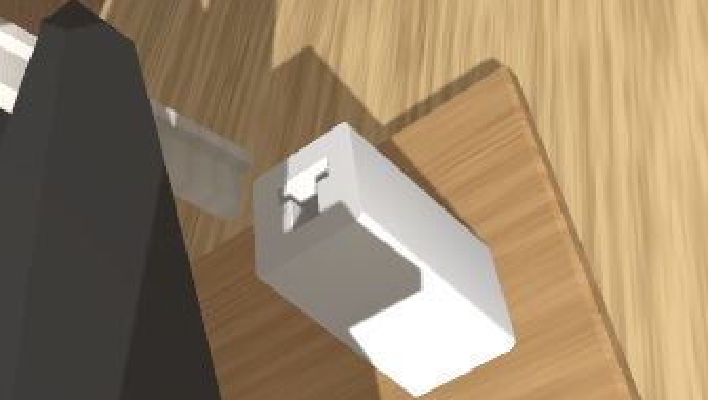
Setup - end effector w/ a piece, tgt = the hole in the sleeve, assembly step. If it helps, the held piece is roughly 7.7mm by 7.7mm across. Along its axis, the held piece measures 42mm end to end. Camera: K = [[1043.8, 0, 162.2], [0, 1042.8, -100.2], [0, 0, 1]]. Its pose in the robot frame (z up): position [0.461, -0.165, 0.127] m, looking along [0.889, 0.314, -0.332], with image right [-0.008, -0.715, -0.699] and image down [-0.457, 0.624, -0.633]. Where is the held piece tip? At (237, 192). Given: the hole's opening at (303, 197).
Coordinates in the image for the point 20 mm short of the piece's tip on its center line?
(119, 131)
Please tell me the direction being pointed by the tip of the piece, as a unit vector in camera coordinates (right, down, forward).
[0.78, 0.50, 0.39]
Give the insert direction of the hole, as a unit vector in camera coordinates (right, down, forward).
[0.70, 0.63, 0.33]
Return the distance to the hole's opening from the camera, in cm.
14.9 cm
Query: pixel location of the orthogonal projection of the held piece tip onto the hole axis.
(262, 163)
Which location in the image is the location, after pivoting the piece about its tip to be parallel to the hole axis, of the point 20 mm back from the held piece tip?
(131, 107)
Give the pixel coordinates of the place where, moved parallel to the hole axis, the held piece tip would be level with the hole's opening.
(279, 225)
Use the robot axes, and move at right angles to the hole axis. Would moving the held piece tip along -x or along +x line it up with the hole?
+x
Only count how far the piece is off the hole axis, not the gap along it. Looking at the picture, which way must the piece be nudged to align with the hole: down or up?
Up
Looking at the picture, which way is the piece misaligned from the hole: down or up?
Down
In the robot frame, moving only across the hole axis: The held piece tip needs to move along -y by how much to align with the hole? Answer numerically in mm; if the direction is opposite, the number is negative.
4.6
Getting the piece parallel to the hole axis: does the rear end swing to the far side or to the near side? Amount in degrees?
2 degrees to the far side
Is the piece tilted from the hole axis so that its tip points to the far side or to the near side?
Far side
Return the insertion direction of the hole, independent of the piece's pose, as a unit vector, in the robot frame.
[0.00, 0.00, -1.00]
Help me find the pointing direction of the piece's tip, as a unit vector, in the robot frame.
[0.11, -0.12, -0.99]
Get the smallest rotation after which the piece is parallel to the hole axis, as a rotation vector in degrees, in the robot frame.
[7, 6, 0]
